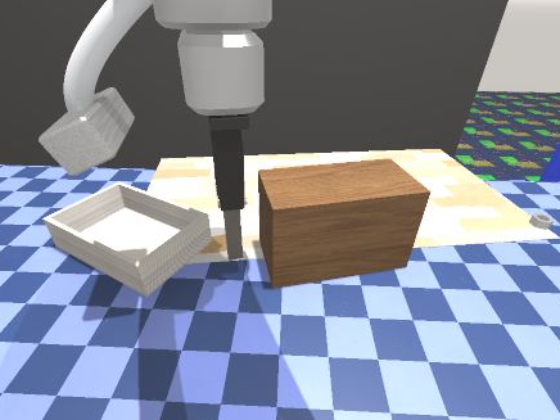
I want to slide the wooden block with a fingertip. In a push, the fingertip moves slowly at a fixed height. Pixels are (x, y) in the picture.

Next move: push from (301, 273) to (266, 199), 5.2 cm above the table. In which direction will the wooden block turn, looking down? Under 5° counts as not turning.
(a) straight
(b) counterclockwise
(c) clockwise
c
